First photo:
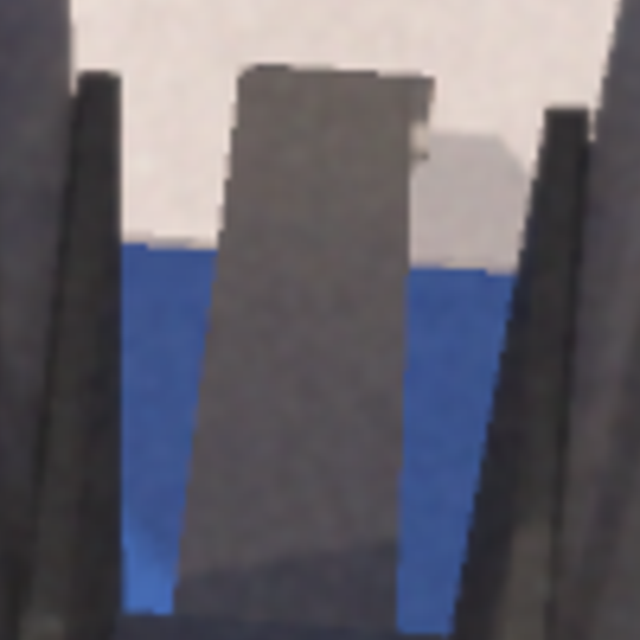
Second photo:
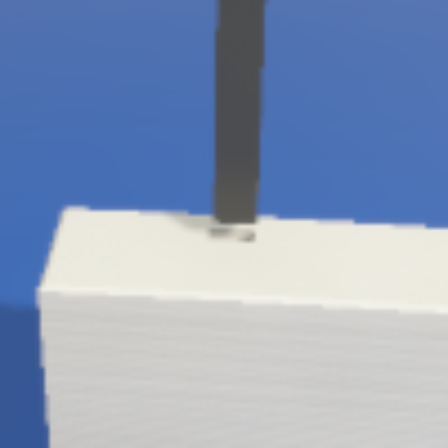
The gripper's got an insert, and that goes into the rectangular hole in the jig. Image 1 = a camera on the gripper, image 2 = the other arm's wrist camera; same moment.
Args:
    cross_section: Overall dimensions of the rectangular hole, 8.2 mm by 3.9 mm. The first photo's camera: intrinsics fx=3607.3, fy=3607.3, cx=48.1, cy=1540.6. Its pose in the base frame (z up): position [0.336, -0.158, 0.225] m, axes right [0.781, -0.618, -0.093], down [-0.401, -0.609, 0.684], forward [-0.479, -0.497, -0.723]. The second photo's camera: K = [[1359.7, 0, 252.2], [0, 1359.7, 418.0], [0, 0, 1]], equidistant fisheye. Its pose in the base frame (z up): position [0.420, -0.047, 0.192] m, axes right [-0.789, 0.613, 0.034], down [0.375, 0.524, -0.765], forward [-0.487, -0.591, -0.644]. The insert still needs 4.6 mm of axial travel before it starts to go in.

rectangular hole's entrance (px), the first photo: (340, 113)
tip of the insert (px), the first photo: (323, 110)
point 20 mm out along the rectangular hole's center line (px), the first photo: (323, 308)
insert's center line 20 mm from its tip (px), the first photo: (307, 307)
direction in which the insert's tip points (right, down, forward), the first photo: [0.09, -0.68, 0.73]
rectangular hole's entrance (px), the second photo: (231, 234)
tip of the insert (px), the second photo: (235, 218)
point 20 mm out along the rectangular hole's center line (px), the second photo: (234, 134)
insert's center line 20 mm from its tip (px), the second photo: (238, 116)
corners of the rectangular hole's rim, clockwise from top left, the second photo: (209, 227), (254, 229), (254, 241), (207, 239)
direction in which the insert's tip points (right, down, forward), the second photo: [-0.03, 0.76, 0.65]
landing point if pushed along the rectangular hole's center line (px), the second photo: (235, 240)
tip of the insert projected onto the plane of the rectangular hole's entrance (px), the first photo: (327, 69)
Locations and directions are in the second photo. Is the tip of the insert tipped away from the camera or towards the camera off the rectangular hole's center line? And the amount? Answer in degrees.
0.4 degrees away
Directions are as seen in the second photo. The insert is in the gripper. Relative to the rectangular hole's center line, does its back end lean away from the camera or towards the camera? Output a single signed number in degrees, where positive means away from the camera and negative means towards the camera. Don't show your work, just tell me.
-0.4
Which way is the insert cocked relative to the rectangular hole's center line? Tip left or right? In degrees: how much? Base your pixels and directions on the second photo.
0.4 degrees right
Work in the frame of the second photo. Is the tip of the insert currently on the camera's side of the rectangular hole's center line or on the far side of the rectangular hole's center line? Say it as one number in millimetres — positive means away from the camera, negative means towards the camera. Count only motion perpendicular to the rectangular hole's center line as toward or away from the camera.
-1.9
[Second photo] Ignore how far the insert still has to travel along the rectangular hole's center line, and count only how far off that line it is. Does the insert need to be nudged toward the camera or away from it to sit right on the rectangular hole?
Away from it
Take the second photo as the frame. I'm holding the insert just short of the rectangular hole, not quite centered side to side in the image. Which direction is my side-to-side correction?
Leftward.
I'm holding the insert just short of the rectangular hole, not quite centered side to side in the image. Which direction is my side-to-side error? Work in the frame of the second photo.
Rightward.
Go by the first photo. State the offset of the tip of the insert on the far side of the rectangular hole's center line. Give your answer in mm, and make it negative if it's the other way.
-1.9
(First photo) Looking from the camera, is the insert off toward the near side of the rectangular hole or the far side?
Near side
